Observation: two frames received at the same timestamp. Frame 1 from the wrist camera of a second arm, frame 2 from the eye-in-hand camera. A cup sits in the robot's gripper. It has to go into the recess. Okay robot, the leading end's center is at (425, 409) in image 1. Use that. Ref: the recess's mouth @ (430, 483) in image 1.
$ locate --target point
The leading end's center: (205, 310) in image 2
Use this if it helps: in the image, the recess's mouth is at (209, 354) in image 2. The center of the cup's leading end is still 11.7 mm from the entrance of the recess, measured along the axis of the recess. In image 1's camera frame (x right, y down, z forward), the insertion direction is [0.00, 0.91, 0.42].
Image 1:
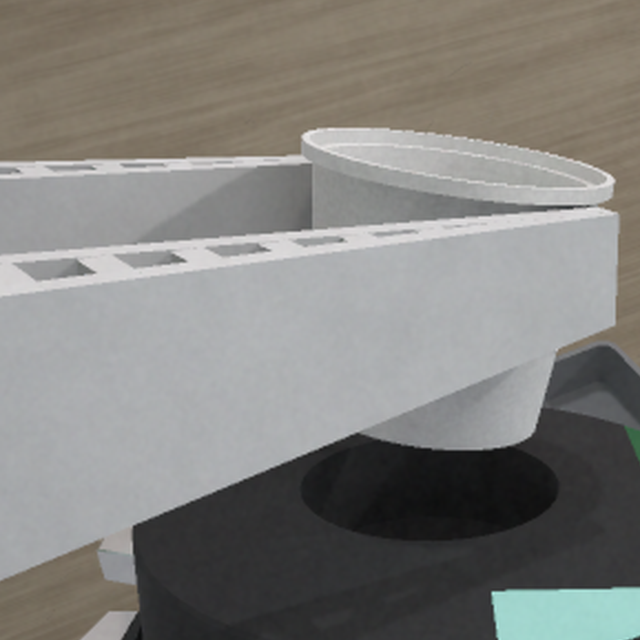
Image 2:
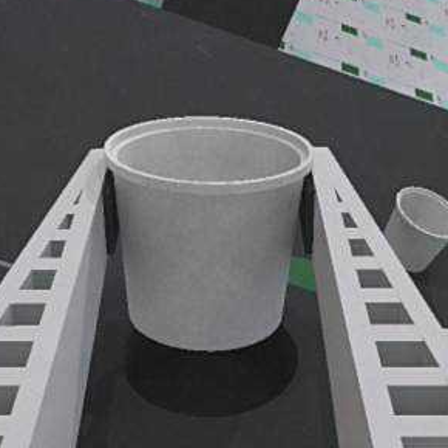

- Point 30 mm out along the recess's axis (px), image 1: (428, 289)
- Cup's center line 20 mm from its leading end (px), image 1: (443, 276)
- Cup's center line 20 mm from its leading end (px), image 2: (207, 223)
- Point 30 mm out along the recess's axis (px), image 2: (207, 235)
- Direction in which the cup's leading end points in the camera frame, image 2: [-0.02, 0.97, 0.24]
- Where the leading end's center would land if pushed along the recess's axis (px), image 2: (206, 355)
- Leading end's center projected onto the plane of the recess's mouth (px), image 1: (426, 482)

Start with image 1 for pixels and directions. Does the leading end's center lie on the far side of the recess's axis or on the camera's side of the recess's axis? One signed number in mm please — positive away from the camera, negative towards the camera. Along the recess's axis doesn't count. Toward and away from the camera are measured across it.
0.5

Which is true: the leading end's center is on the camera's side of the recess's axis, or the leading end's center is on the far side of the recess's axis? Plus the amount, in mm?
0.5 mm to the far side

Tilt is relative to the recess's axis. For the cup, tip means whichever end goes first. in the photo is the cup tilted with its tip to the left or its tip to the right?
left

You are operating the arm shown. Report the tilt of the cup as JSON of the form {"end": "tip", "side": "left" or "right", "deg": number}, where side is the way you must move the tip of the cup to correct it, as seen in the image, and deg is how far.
{"end": "tip", "side": "right", "deg": 8}

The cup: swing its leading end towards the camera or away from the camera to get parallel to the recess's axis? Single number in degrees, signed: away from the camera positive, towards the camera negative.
2

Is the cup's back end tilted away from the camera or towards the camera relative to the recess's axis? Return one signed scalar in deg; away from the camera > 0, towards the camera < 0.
2

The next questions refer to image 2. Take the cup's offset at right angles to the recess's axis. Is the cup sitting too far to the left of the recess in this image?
Yes

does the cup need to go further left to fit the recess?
no
